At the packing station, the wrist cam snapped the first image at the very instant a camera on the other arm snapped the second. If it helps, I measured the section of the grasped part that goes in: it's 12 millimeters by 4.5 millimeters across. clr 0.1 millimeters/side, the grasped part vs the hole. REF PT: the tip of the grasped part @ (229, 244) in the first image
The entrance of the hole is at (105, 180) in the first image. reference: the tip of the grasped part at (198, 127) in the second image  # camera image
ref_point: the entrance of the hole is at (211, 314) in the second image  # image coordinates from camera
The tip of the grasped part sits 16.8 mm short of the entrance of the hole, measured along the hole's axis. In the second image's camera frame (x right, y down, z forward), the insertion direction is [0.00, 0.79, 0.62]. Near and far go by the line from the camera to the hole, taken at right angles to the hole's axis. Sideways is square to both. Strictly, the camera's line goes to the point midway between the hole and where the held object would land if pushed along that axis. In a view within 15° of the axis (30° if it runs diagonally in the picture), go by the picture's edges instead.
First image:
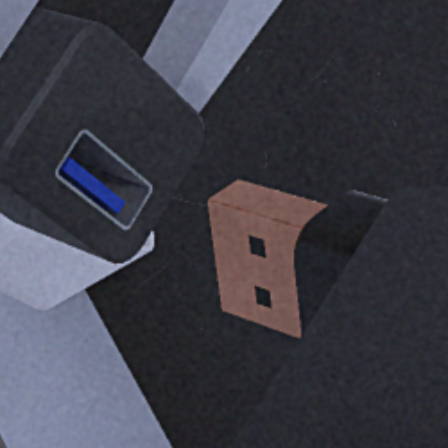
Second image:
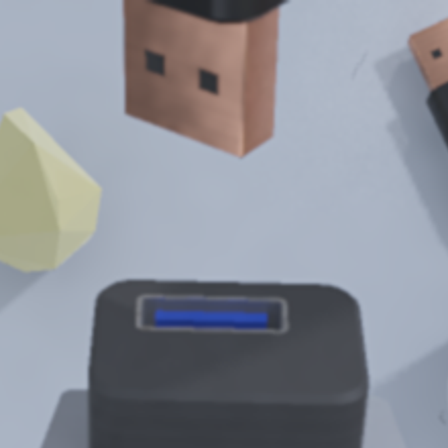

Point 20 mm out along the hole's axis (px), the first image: (252, 233)
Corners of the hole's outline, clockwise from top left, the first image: (83, 131), (151, 188), (127, 228), (56, 173)
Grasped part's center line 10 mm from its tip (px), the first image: (313, 272)
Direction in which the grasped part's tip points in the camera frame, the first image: [-0.84, -0.14, 0.52]
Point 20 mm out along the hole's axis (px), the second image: (220, 98)
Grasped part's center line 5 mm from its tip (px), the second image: (199, 69)
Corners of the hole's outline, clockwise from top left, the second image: (141, 297), (282, 301), (284, 331), (139, 327)
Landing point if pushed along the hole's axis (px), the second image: (192, 305)
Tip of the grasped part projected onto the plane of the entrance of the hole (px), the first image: (108, 199)
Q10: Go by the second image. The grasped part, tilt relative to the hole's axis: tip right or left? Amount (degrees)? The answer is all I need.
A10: Right, 1 degree
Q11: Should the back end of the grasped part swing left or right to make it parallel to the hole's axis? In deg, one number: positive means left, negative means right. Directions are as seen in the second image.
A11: -1
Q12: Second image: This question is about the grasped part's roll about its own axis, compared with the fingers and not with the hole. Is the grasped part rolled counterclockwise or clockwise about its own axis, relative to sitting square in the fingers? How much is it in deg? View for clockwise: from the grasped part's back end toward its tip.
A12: 0 degrees
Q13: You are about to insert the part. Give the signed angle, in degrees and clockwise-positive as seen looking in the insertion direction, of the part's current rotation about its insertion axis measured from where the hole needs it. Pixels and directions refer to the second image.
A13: +37°
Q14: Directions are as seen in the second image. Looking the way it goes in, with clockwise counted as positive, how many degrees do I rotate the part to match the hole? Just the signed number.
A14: -37
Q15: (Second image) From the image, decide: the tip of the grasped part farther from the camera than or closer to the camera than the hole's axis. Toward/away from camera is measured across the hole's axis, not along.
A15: Farther
